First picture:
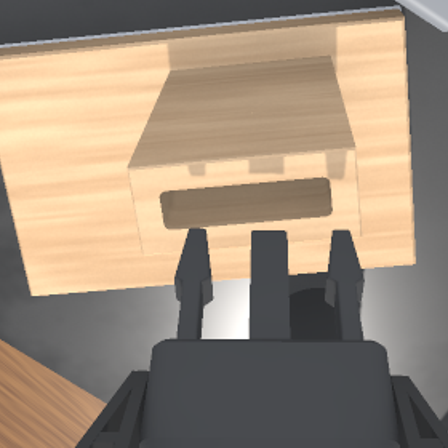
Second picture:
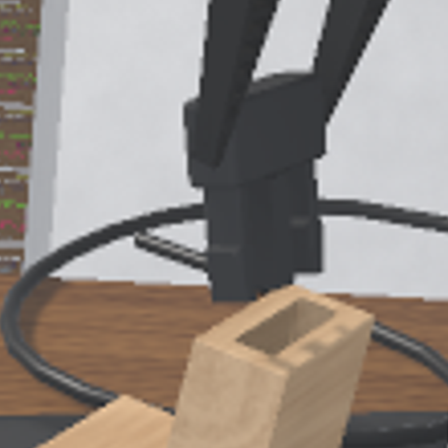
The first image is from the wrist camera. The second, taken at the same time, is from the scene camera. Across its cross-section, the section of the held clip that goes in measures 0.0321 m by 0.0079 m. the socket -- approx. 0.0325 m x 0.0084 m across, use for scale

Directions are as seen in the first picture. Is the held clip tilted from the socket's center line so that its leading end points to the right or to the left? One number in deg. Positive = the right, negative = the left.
-1.0
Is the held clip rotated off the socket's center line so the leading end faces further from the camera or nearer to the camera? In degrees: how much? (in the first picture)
Nearer, 20.4°
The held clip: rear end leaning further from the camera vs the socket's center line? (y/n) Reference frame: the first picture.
Yes
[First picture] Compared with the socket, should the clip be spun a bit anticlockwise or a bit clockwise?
anticlockwise
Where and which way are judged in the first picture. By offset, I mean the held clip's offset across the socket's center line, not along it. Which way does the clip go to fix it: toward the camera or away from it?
Toward the camera, 4 mm.
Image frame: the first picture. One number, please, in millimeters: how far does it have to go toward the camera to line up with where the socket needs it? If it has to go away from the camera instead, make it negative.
+4 mm
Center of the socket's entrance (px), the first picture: [246, 203]
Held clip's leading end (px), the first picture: [269, 242]
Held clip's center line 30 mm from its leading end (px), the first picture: [269, 408]
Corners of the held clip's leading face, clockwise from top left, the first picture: [188, 228], [350, 229], [346, 257], [190, 255]
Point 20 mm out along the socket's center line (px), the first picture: [241, 264]
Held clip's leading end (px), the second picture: [268, 286]
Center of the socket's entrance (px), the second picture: [287, 326]
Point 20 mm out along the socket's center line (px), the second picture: [313, 228]
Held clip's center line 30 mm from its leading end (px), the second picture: [256, 127]
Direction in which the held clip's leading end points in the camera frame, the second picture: [0.09, 0.98, 0.17]
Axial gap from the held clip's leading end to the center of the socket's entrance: 8 mm
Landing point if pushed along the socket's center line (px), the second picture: [259, 323]
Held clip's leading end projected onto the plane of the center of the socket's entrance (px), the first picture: [269, 221]
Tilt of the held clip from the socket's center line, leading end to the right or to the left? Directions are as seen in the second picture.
Right
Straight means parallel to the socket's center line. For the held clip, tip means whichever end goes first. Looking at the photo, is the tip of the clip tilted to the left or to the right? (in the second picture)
To the right.
